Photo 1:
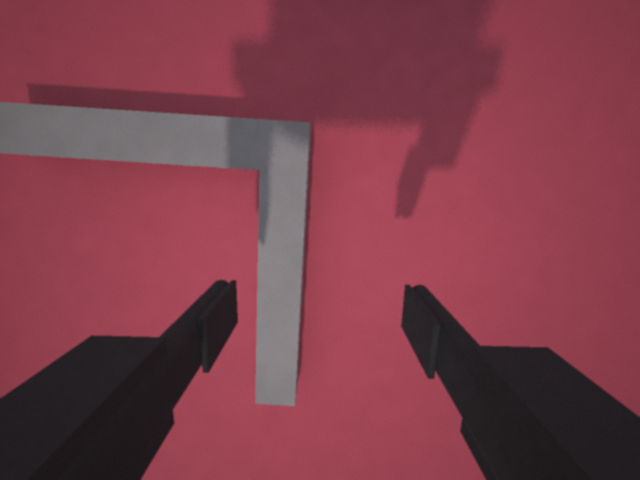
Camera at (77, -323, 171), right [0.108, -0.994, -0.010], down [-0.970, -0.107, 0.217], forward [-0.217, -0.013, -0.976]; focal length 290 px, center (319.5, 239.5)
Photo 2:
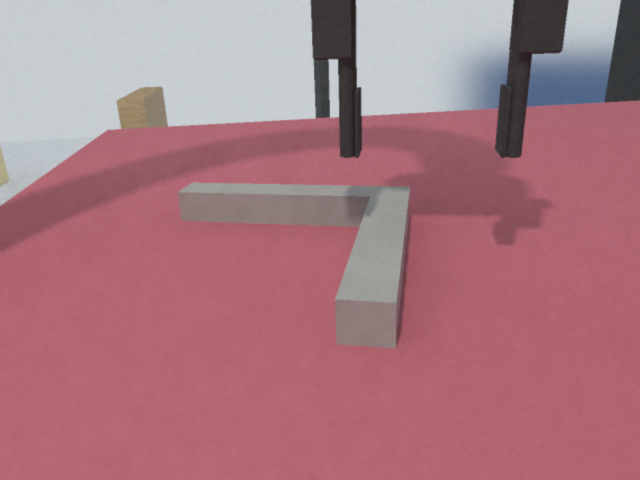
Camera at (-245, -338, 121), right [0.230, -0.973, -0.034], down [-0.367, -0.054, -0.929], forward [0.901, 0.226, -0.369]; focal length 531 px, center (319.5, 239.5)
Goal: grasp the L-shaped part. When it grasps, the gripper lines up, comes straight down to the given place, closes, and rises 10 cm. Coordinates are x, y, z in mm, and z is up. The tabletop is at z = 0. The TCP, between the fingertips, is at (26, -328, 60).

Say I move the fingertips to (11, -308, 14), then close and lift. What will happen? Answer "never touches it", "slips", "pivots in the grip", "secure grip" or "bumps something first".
secure grip
